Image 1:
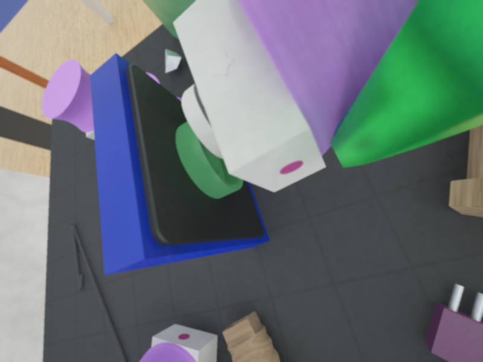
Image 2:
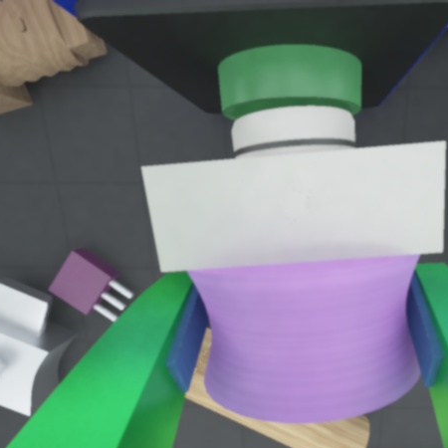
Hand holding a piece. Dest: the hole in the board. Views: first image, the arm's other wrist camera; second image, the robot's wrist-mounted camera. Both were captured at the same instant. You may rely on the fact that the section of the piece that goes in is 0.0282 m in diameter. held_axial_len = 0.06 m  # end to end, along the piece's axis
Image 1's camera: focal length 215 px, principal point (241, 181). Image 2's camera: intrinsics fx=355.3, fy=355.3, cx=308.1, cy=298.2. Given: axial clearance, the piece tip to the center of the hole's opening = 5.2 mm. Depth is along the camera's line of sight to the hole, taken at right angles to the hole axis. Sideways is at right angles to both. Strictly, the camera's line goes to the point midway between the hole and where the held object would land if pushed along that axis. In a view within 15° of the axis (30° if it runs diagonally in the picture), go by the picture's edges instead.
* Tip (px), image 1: (207, 127)
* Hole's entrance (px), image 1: (221, 151)
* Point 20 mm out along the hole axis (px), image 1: (260, 130)
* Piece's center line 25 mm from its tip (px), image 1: (266, 87)
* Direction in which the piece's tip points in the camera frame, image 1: [-0.83, 0.45, 0.33]
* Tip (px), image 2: (292, 121)
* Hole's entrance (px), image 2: (292, 112)
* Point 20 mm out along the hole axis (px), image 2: (295, 188)
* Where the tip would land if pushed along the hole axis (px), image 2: (291, 96)
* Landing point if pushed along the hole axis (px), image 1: (196, 133)
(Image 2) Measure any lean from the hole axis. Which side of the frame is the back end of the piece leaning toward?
Right
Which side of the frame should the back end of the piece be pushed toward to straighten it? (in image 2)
Left
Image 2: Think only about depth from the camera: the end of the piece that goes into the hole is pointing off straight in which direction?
Away from the camera
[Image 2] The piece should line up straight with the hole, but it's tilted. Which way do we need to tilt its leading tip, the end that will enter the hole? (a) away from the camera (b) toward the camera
b
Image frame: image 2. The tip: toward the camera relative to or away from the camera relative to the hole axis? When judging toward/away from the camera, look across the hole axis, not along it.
Toward
